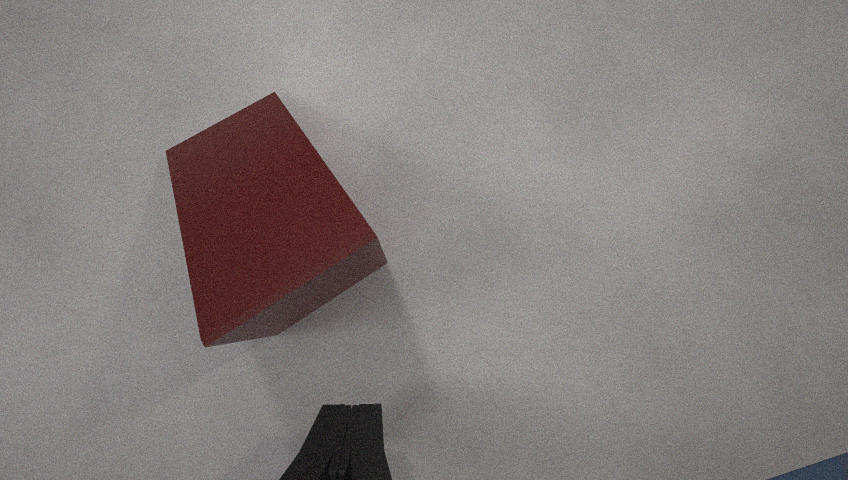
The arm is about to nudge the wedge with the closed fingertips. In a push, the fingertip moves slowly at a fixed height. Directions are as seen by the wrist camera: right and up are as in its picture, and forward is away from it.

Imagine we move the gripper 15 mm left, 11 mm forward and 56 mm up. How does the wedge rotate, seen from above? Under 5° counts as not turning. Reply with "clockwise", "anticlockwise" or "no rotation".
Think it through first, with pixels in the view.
The push goes from (353, 429) to (315, 246).
In the view, it goes mostly up.
The center of mass is at (278, 223).
The push's line passes right of the center of mass.
Pushing up, right of the center of mass, turns it counterclockwise.
Answer: anticlockwise
